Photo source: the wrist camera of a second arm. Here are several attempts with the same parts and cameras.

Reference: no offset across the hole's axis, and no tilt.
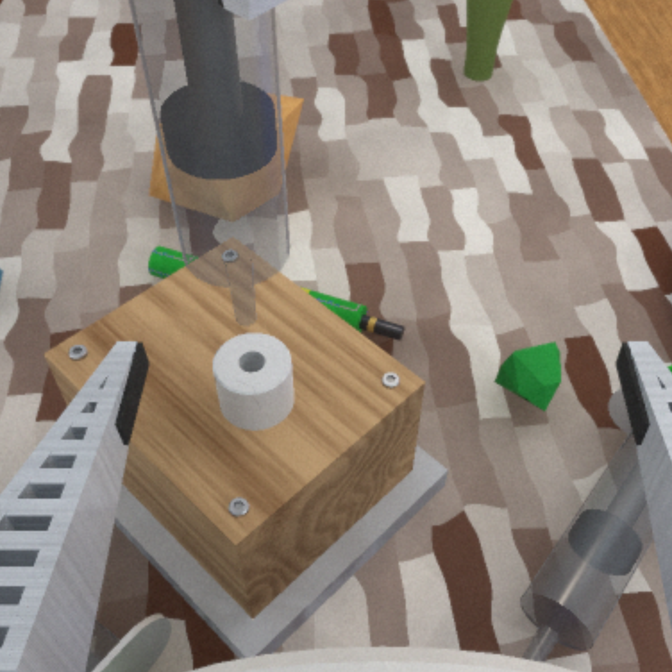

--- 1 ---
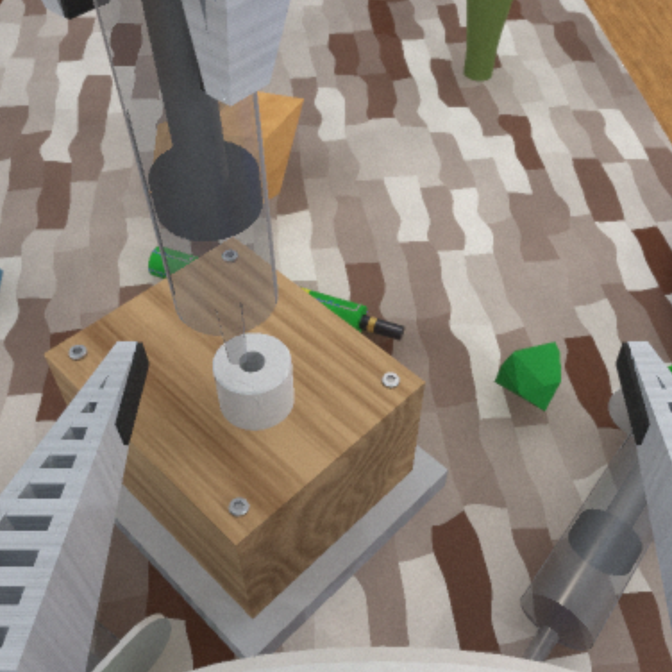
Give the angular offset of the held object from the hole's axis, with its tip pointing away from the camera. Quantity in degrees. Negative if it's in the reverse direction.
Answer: 1

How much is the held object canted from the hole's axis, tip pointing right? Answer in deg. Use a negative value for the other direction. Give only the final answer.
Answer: 1

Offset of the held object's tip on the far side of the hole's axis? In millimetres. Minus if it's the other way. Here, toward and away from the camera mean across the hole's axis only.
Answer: -2.4
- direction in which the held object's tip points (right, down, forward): [-0.04, 0.60, 0.80]
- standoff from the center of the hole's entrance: 5.0 mm

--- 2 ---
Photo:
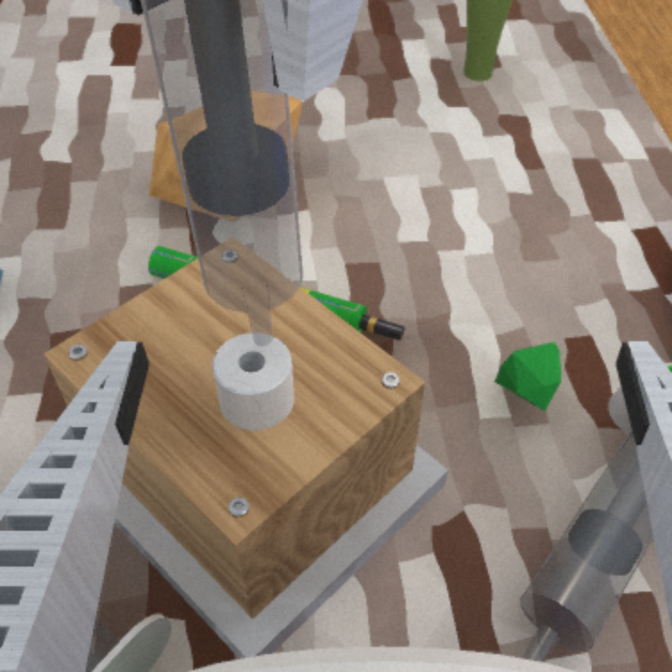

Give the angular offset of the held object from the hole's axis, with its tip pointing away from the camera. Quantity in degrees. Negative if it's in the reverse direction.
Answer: -1

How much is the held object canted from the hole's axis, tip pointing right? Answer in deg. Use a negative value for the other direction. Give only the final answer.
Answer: 1

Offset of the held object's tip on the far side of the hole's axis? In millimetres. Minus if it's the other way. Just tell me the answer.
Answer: 3.2
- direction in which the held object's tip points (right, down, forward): [-0.02, 0.63, 0.77]
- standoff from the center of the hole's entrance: 2.9 mm
